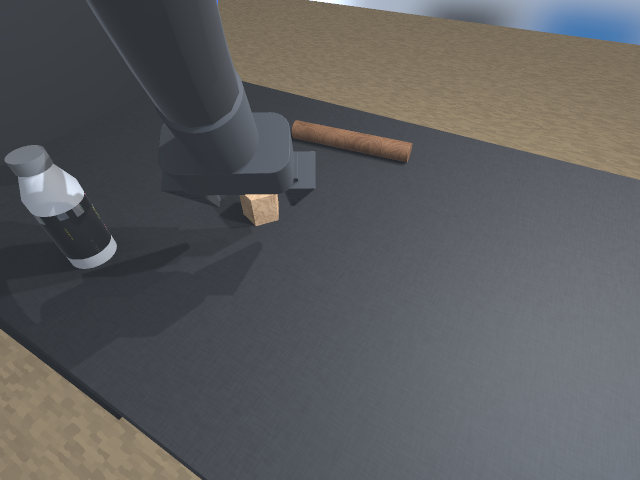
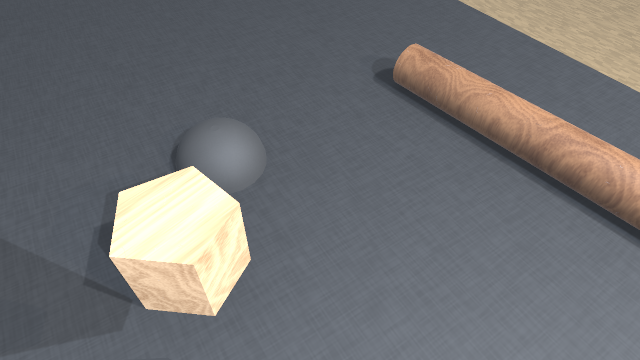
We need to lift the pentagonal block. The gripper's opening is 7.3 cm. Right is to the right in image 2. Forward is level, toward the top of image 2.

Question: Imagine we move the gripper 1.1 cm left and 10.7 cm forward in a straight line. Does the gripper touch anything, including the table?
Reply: No.
